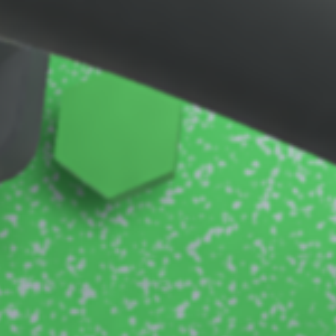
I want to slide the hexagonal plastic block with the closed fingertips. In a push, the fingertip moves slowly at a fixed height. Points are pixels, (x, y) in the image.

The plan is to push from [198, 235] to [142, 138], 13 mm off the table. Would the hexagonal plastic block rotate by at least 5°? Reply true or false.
true
